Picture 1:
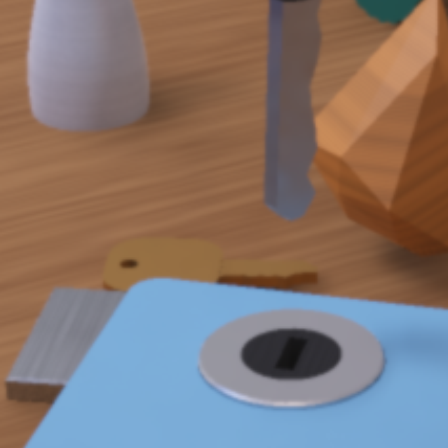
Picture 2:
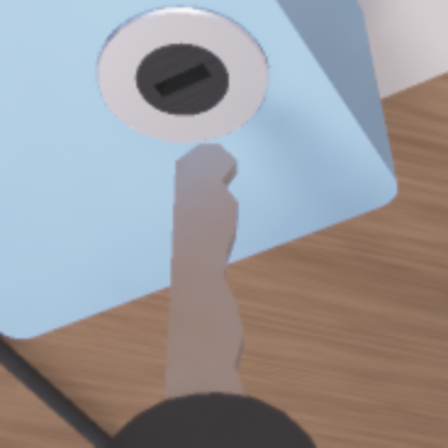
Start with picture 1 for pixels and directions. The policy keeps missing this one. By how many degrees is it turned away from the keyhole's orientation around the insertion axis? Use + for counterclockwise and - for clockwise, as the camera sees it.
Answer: -30°

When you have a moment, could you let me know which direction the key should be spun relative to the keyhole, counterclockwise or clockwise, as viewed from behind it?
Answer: Counterclockwise

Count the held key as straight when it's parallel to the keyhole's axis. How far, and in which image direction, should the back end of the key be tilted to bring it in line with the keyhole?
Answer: 2° to the left

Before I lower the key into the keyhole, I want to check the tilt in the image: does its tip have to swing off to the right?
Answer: Yes

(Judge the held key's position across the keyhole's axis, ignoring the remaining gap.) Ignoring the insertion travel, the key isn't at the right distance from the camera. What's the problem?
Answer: It's too far from the camera.
